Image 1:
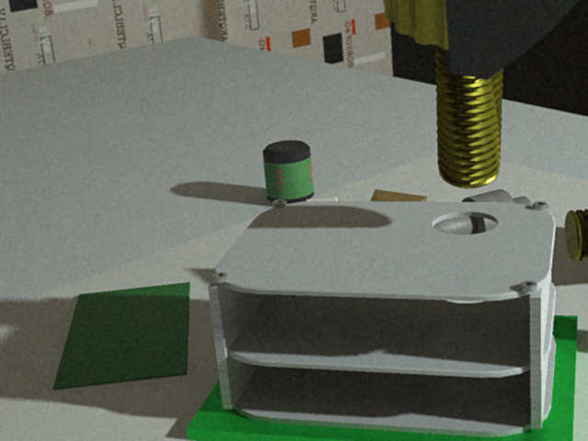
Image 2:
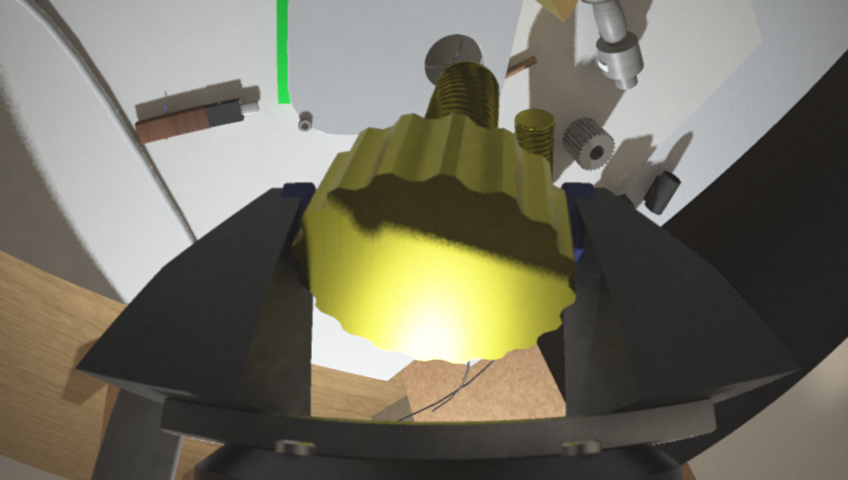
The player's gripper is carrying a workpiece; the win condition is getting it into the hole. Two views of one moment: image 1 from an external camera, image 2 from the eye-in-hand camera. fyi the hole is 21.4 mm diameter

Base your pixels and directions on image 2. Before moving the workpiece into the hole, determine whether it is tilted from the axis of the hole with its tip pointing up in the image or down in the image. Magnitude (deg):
up, 1°

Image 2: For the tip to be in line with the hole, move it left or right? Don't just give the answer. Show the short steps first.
Tip at [467, 88], hole at [454, 63]
Gap along the axis ≈ 18.6 mm
Pushed straight in, it lands at [450, 68]
Its miss has a component of 4.1 px left
Scale that way ≈ 2.79 px/mm
Offset = 4.1 / 2.79 = 1.5 mm
So: right

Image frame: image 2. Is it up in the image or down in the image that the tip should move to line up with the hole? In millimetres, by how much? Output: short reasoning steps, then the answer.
Tip at [467, 88], hole at [454, 63]
Gap along the axis ≈ 18.6 mm
Pushed straight in, it lands at [450, 68]
Its miss has a component of 4.4 px down in the image
Scale that way ≈ 2.65 px/mm
Offset = 4.4 / 2.65 = 1.7 mm
So: up, 1.7 mm

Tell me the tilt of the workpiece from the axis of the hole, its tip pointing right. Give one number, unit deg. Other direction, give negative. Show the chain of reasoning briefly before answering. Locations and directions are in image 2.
Tip at [467, 88]
50 mm back along its center line: [449, 185]
If it were straight, that would be at [540, 180]
The difference has a component of 85.2 px left
At about 4.35 px/mm, that's 85.2 / 4.35 = 19.6 mm
Its back end leans asin(19.6 / 50) = 23° that way, so its tip points right
So: 23
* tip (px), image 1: [468, 169]
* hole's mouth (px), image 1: [465, 222]
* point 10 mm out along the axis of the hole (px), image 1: [464, 194]
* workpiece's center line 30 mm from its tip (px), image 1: [469, 94]
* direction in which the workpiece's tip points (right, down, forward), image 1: [0.11, 0.72, 0.68]
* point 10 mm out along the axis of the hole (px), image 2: [463, 73]
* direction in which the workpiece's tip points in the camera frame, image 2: [0.13, -0.69, 0.71]
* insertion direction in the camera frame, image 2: [-0.27, -0.66, 0.70]
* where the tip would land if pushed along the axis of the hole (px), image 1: [470, 224]

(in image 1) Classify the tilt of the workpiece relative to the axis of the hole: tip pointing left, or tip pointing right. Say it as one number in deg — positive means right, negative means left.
-1

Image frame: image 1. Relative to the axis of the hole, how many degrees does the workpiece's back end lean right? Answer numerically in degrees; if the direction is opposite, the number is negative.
1
